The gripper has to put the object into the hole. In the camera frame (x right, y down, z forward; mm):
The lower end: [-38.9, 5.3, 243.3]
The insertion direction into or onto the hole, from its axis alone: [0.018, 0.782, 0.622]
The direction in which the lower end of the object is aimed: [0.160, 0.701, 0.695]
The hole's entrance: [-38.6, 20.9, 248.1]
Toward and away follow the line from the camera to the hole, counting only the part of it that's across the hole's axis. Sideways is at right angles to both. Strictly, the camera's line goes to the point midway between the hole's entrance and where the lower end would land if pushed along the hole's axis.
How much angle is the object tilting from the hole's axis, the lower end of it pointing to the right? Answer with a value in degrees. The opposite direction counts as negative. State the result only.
+9

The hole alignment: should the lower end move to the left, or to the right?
left

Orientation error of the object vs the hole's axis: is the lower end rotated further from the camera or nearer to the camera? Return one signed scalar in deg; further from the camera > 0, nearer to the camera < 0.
+4

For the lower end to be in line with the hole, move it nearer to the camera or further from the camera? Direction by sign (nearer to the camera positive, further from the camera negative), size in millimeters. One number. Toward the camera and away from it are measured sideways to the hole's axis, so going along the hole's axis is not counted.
+5.8
